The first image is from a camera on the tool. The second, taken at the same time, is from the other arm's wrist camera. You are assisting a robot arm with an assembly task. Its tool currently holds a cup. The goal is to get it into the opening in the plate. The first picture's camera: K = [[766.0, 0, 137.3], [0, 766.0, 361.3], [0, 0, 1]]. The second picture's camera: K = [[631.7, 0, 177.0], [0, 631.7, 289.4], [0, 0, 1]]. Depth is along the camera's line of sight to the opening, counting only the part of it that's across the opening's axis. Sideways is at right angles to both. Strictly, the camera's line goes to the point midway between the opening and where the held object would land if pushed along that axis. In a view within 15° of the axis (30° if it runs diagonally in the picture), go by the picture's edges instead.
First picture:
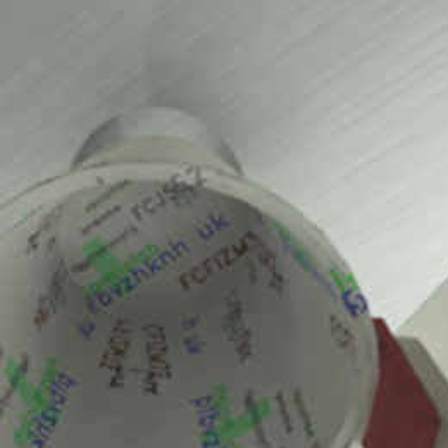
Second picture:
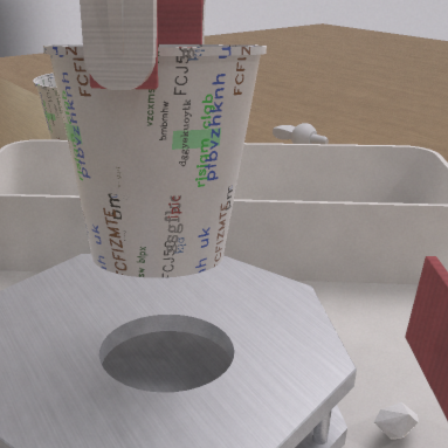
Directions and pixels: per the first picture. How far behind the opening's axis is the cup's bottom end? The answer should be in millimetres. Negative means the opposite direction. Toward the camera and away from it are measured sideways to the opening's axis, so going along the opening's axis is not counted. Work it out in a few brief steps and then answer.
The first picture: leading end at (155, 236), opening at (155, 202)
The second picture: leading end at (157, 254), opening at (166, 349)
Let g be the gap along the axis, d the offset away from the first picture's camera, and s the offset to the right in the first picture
s ≈ 3.4 mm
In the first picture it looks 6.2 mm out along the axis: 0.33 g + 0.94 d - 0.02 s = 6.2
In the second picture it looks 30.2 mm out along the axis: 0.82 g - 0.32 d + 0.47 s = 30.2
Solving: g = 33.0 mm, d = -4.9 mm
Answer: -4.9
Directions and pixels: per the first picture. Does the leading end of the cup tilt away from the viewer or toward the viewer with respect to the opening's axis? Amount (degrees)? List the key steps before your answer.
Leading end at (155, 236)
50 mm back along its center line: (149, 349)
If it were straight, that would be at (104, 349)
The difference has a component of 18.0 px toward the viewer
At about 5.72 px/mm, that's 18.0 / 5.72 = 3.1 mm
Its tail end leans asin(3.1 / 50) = 4° that way, so its leading end points away from the viewer
Answer: 4° away
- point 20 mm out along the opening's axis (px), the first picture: (141, 229)
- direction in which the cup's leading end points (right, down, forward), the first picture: [0.04, -0.48, 0.88]
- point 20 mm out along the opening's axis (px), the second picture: (165, 298)
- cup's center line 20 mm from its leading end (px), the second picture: (157, 193)
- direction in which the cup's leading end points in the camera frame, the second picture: [0.00, 0.93, 0.37]
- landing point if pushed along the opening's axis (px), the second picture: (160, 340)
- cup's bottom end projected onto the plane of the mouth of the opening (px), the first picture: (175, 190)
